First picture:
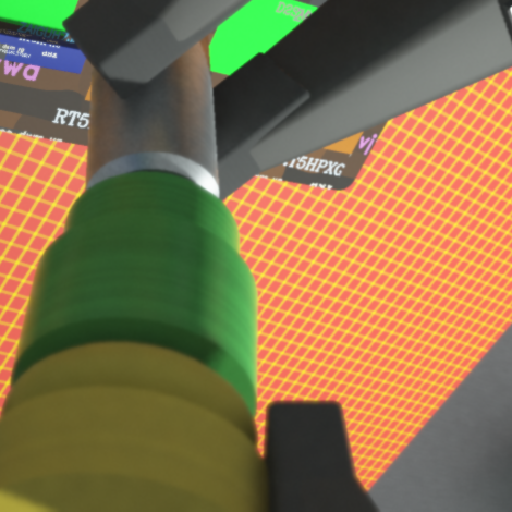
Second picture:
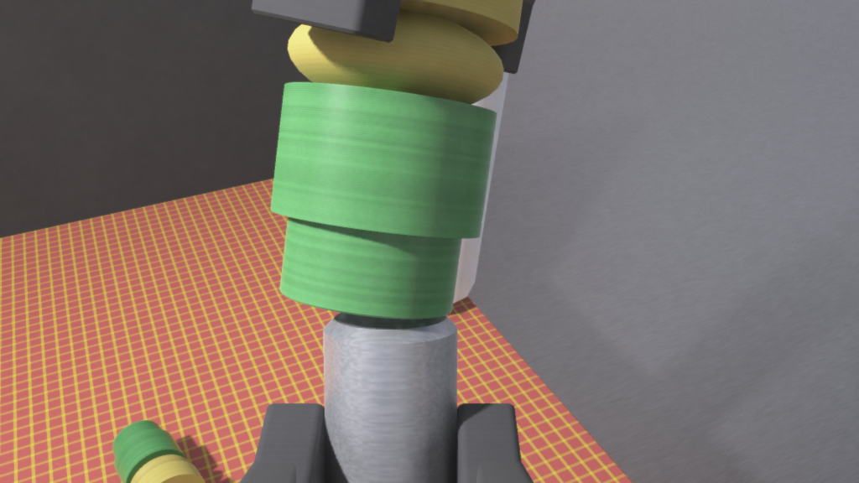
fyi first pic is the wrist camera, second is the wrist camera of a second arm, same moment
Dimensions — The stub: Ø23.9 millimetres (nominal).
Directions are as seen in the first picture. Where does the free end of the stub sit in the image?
(151, 208)
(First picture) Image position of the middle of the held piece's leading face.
(151, 238)
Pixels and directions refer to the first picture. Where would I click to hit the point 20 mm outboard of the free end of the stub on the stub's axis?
(152, 298)
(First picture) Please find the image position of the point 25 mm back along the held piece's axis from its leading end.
(138, 345)
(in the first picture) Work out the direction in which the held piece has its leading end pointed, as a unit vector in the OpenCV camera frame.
[0.10, -0.66, 0.75]
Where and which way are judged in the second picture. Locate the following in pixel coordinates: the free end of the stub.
(390, 316)
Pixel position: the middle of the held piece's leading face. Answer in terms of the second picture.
(366, 299)
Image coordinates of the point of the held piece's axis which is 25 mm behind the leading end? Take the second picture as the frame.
(384, 162)
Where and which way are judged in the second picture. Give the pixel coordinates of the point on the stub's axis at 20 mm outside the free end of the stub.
(389, 204)
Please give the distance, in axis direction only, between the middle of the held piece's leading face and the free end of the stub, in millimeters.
2.6 mm
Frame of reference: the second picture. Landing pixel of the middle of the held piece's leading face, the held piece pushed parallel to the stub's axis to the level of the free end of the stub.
(366, 313)
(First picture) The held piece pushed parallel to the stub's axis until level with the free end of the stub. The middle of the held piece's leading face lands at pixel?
(151, 227)
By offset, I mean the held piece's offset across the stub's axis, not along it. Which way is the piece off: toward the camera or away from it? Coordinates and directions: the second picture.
Away from the camera, 2.7 mm.
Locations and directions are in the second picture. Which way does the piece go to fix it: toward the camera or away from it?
Toward the camera, 2.7 mm.
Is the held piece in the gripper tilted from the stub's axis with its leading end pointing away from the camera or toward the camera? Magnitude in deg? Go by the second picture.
Toward, 1°
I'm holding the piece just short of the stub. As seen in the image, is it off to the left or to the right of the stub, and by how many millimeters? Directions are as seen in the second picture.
To the left, 4.3 mm
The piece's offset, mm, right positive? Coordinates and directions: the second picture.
-4.3 mm
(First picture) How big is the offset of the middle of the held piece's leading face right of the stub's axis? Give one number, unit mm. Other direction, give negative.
-0.1
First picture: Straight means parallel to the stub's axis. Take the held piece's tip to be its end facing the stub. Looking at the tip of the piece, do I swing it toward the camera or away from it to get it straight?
Toward
